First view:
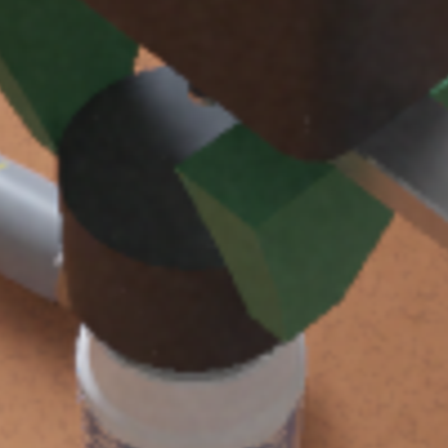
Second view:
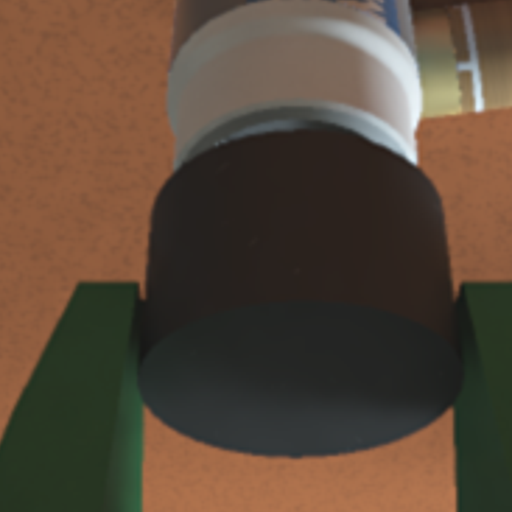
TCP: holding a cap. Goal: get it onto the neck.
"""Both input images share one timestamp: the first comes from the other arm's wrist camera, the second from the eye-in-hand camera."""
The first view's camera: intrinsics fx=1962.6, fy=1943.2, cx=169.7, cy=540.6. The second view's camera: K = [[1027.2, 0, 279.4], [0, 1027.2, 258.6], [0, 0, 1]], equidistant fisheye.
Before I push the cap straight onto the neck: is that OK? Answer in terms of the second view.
Yes. It's lined up and straight, so guide it straight on.
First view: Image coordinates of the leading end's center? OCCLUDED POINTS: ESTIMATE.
[192, 270]
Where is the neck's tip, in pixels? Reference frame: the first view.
[192, 297]
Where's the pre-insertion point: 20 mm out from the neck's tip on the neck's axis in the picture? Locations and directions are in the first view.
[192, 216]
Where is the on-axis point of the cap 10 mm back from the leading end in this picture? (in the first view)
[192, 229]
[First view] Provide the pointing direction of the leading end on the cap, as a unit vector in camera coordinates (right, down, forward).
[0.00, 0.51, 0.86]
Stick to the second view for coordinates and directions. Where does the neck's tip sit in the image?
[295, 189]
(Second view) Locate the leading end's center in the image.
[297, 227]
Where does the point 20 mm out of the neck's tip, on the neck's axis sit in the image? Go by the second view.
[298, 308]
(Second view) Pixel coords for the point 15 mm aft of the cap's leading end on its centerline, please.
[299, 320]
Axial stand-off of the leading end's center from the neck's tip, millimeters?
7 mm
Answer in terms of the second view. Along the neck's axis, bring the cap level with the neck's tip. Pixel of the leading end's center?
[296, 189]
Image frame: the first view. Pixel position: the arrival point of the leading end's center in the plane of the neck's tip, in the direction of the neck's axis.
[191, 297]
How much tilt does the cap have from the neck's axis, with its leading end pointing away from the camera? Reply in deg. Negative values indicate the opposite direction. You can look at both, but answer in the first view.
0
